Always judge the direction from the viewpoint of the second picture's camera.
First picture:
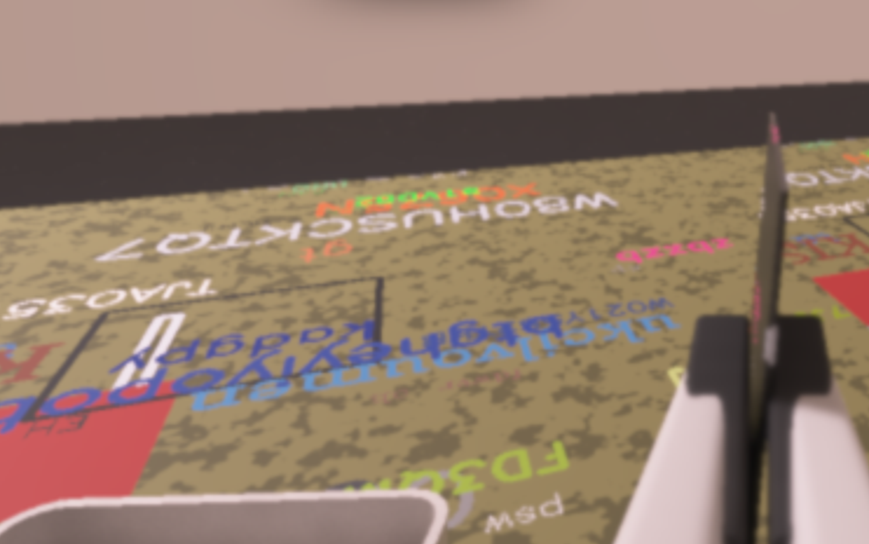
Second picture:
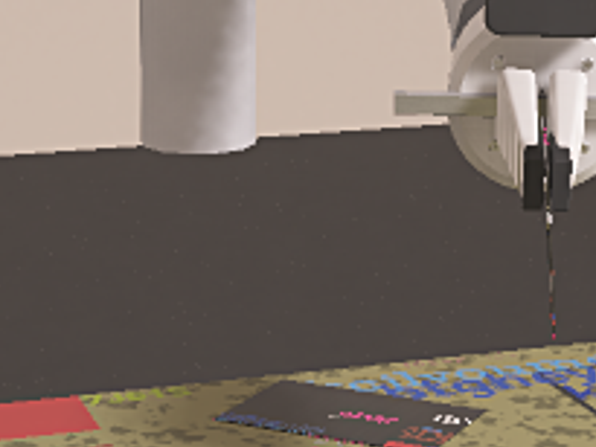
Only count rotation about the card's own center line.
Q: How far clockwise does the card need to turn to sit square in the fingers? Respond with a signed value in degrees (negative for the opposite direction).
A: 5
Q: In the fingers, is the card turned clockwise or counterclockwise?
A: counterclockwise
